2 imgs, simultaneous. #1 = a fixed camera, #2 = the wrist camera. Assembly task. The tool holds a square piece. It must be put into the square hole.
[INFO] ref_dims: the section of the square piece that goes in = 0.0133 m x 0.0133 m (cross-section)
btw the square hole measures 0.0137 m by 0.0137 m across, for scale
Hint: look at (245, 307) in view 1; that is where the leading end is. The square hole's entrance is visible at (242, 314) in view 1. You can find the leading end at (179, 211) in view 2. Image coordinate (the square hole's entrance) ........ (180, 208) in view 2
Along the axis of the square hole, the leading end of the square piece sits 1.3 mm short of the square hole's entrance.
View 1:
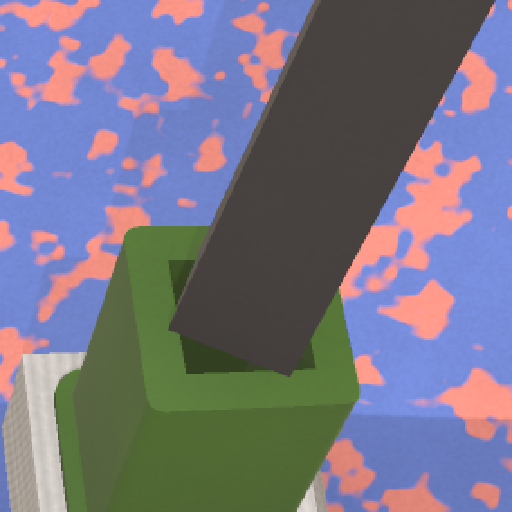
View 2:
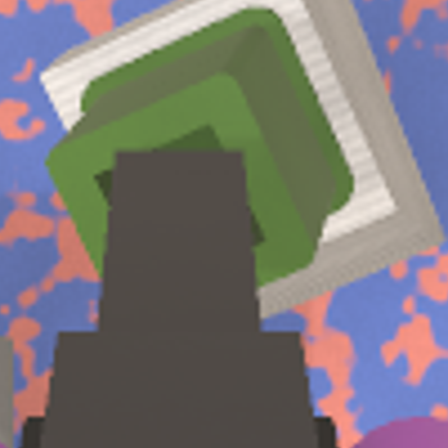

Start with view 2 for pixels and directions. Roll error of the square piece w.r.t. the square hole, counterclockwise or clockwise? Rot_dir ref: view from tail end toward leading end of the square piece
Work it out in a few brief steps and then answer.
Across its leading end, its midline runs from (115, 211) to (242, 211)
Matched to the square hole, that would run from (122, 238) to (236, 185)
So it's rolled about 26° clockwise
So: clockwise
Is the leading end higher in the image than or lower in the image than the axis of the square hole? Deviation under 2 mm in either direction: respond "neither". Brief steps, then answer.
Leading end at (179, 211), square hole at (180, 208)
Gap along the axis ≈ 1.3 mm
Pushed straight in, it lands at (180, 209)
Its miss has a component of 0.6 px toward the bottom of the picture
Scale that way ≈ 9.31 px/mm
Offset = 0.6 / 9.31 = 0.1 mm
So: neither
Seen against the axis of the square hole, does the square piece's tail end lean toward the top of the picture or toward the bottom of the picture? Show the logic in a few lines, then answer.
Leading end at (179, 211)
50 mm back along its center line: (179, 370)
If it were straight, that would be at (102, 344)
The difference has a component of 24.9 px toward the bottom of the picture
At about 11.32 px/mm, that's 24.9 / 11.32 = 2.2 mm
Its tail end leans asin(2.2 / 50) = 3° that way, so its leading end points toward the top of the picture
So: down
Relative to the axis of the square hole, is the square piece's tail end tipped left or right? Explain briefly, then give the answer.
Leading end at (179, 211)
50 mm back along its center line: (179, 370)
If it were straight, that would be at (102, 344)
The difference has a component of 76.0 px right
At about 11.68 px/mm, that's 76.0 / 11.68 = 6.5 mm
Its tail end leans asin(6.5 / 50) = 7° that way, so its leading end points left
So: right
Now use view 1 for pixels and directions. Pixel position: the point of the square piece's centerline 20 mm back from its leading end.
(307, 185)
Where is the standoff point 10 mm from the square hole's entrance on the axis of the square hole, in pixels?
(264, 263)
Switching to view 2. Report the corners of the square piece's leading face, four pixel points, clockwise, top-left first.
(115, 149), (243, 149), (242, 272), (116, 272)
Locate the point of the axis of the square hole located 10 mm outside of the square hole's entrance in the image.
(167, 230)
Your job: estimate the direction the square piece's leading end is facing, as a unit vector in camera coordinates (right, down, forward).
[0.00, -0.36, 0.93]
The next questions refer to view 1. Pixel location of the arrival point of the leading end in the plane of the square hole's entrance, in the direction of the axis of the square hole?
(243, 314)
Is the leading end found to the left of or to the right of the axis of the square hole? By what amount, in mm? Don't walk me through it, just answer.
0.1 mm right
